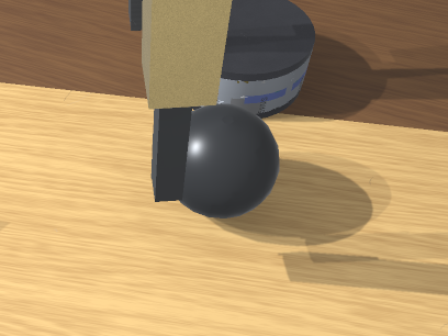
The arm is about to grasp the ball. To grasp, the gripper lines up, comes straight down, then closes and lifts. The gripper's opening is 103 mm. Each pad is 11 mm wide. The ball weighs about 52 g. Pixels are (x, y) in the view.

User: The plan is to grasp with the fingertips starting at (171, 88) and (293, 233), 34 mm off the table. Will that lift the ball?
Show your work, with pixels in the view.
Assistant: Way in: clear.
The fingers overlap it by 21 mm from their tips.
Width at the pads: 52 mm
Once gripped, the pads press on it about 10° from head-on.
Weight: about 52 g
Center of mass: (220, 161), 1 mm horizontally from the middle of where it's gripped
The pads can hold that.
Answer: Yes.
